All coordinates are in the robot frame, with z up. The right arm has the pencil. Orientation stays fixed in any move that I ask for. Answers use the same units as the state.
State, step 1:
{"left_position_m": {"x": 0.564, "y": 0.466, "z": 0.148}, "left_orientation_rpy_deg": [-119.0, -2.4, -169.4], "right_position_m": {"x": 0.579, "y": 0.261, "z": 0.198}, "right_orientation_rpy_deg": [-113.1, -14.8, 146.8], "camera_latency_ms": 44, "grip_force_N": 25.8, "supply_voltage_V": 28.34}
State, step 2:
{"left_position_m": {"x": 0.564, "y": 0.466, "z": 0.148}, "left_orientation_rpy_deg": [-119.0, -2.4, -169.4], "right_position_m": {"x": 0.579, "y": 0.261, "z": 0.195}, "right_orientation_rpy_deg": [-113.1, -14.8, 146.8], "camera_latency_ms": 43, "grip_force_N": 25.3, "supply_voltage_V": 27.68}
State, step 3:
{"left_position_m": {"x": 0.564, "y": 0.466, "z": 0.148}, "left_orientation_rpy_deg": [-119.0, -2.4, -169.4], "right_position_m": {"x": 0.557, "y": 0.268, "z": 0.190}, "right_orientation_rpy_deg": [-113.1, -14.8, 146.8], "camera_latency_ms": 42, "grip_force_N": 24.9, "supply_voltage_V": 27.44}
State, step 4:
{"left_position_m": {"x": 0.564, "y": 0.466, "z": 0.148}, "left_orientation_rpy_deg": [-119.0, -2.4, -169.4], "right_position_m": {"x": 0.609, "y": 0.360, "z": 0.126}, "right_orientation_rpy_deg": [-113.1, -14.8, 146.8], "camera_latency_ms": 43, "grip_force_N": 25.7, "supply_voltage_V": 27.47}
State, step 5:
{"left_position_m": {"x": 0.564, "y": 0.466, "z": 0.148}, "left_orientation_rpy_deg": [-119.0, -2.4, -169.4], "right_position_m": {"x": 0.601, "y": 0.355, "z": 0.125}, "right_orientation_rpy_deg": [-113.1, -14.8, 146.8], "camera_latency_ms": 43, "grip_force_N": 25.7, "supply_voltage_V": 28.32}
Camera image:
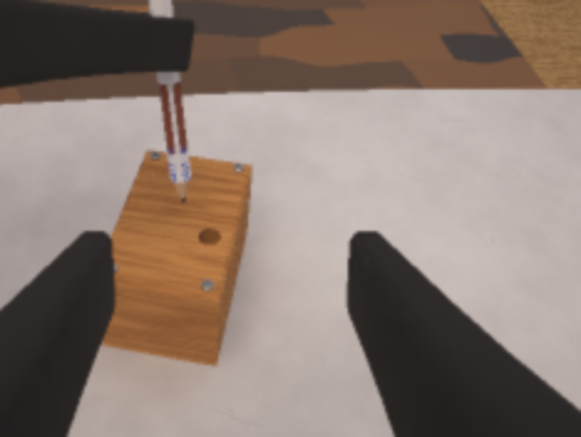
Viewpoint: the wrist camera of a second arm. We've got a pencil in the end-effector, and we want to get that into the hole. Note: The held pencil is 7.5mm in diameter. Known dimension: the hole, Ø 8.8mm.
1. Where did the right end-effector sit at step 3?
{"x": 0.557, "y": 0.268, "z": 0.190}
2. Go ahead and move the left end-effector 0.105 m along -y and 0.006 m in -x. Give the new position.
{"x": 0.558, "y": 0.361, "z": 0.148}
